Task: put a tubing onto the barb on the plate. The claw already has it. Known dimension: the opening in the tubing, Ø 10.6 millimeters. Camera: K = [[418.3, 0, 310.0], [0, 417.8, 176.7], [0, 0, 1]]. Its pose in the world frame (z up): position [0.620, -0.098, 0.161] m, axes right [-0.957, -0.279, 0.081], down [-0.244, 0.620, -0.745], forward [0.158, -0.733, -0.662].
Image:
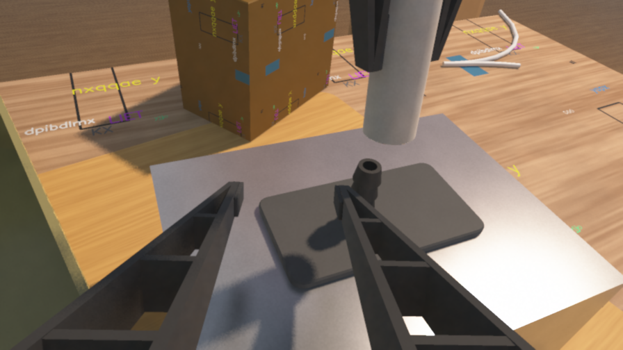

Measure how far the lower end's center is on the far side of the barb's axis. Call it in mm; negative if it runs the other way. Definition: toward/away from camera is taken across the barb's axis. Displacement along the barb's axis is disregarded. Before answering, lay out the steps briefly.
Lower end at [388, 132], barb at [369, 165]
Gap along the axis ≈ 17.5 mm
Pushed straight on, it lands at [377, 176]
Its miss has a component of 8.2 px toward the camera
Scale that way ≈ 1.89 px/mm
Offset = 8.2 / 1.89 = 4.3 mm
=> -4.3
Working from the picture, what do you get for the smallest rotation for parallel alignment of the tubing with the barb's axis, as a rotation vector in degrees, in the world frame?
[-7, -5, 0]
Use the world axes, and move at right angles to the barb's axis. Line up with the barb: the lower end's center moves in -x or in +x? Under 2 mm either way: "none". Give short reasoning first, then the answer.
Move right ≈ -3.3 mm, along [-1.00, -0.02, 0.00]
Move away from the camera ≈ 4.4 mm, along [0.02, -1.00, 0.00]
x: -3.3 × -1.0 + 4.4 × 0.02 = 3.4 mm
=> +x
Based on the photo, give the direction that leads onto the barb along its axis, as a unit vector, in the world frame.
[0.00, 0.00, -1.00]
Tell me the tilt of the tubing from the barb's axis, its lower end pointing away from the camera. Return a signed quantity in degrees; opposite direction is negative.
-7
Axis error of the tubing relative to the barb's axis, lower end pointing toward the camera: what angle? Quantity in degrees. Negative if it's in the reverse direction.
+7
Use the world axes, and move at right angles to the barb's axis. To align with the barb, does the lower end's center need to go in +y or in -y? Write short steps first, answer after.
Move right ≈ -3.3 mm, along [-1.00, -0.02, 0.00]
Move away from the camera ≈ 4.4 mm, along [0.02, -1.00, 0.00]
y: -3.3 × -0.02 + 4.4 × -1.0 = -4.3 mm
=> -y
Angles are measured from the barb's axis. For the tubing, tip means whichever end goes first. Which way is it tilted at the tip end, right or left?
right
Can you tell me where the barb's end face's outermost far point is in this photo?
[371, 158]
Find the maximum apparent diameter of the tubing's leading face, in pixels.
53 px
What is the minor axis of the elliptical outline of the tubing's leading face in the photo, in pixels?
24 px
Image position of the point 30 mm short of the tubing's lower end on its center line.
[404, 31]
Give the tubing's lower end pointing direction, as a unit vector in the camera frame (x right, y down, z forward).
[-0.04, 0.83, 0.55]
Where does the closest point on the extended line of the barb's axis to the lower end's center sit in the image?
[379, 122]
